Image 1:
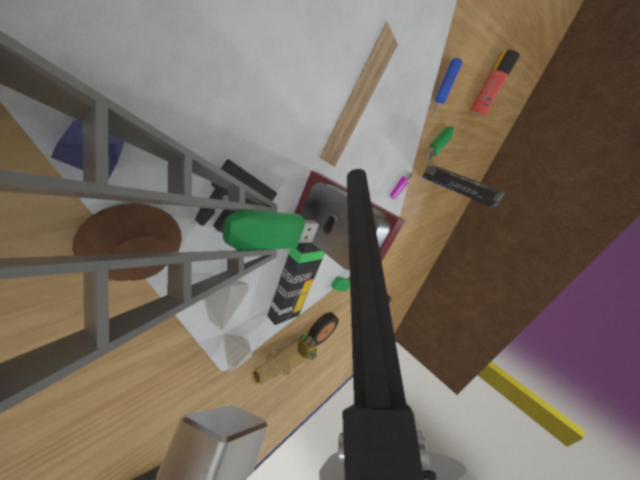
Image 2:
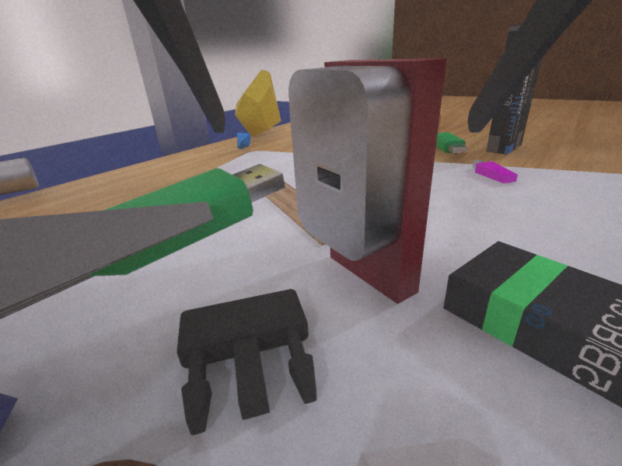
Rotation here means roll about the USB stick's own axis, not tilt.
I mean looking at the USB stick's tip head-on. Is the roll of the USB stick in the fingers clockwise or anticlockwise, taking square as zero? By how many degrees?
30° anticlockwise
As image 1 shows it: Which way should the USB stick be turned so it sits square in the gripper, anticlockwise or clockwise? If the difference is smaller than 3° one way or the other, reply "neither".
anticlockwise
